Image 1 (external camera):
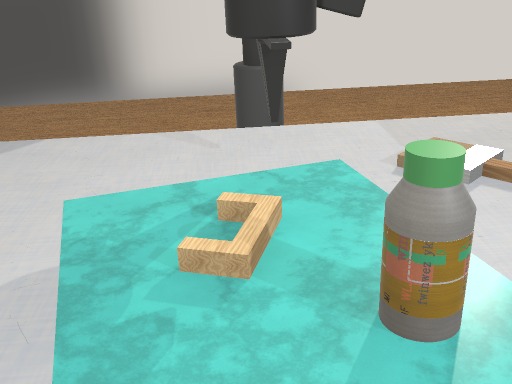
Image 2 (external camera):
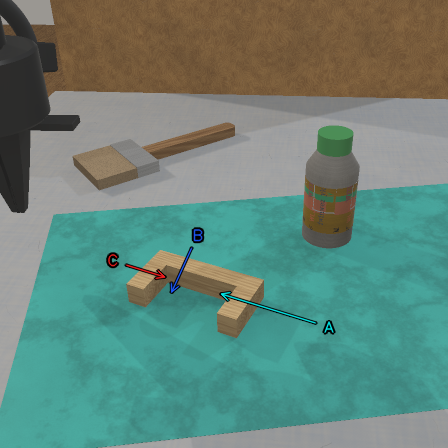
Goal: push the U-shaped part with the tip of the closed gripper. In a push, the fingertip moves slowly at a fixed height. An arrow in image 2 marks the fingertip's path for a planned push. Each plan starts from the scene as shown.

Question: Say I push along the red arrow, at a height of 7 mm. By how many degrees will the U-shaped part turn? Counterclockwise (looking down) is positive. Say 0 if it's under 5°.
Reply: 0

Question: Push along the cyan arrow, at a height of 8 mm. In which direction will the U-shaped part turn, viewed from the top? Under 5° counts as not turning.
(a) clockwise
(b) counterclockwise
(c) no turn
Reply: c

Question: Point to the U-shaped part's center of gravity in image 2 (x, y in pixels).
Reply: (199, 286)
